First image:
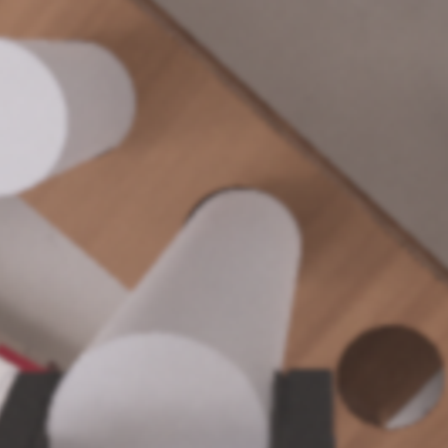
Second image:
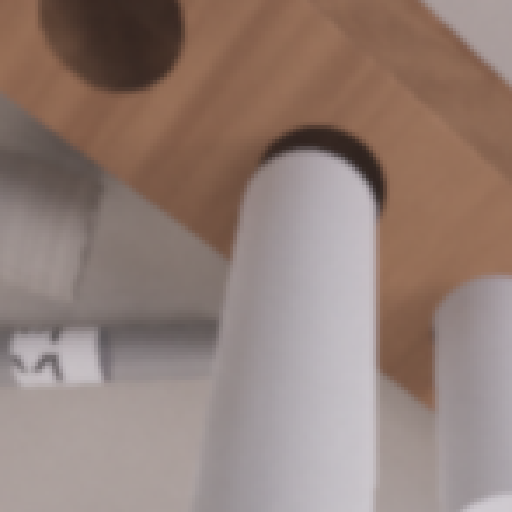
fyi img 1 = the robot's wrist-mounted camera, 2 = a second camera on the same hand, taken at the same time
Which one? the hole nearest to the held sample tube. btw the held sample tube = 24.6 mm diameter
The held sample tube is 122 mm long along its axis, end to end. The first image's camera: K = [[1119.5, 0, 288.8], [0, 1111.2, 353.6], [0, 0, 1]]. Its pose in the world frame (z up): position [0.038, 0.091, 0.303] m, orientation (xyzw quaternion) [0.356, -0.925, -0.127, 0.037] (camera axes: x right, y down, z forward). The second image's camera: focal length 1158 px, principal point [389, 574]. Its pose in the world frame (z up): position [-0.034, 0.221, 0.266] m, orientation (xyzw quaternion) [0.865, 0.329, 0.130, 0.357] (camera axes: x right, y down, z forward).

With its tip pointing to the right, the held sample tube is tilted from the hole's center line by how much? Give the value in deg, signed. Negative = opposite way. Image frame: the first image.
1
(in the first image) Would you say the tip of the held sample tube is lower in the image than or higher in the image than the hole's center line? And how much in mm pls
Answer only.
Higher, 0.7 mm
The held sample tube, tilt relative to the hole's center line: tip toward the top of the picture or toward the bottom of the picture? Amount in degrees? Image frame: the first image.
Up, 1 degree
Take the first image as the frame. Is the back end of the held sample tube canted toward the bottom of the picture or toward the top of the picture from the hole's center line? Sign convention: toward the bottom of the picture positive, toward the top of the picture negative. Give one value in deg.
1
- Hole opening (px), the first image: [237, 243]
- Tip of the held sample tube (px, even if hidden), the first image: [243, 245]
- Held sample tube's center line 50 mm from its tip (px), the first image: [220, 296]
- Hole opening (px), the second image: [320, 190]
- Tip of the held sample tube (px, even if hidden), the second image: [309, 212]
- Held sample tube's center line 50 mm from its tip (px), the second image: [295, 362]
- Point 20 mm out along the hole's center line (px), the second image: [314, 242]
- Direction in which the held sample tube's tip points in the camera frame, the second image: [-0.01, -0.69, 0.72]
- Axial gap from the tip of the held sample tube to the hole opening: 7.5 mm
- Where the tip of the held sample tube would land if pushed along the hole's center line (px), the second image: [311, 193]
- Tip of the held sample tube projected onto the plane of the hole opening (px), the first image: [245, 240]
